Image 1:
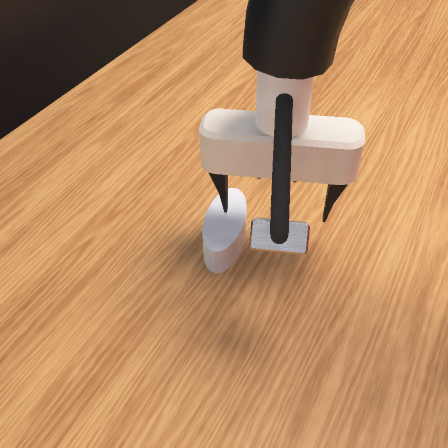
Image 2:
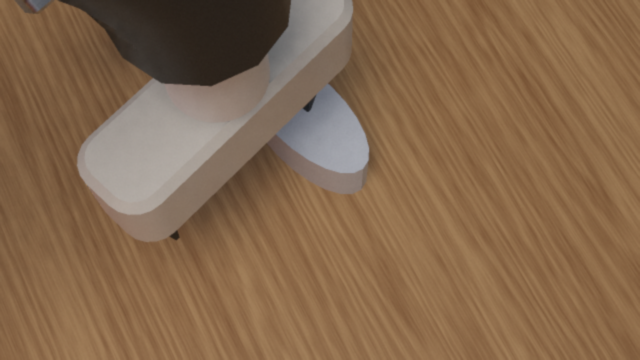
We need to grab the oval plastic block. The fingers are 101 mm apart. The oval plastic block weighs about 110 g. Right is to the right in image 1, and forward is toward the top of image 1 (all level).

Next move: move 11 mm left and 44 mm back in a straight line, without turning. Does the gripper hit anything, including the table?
No.
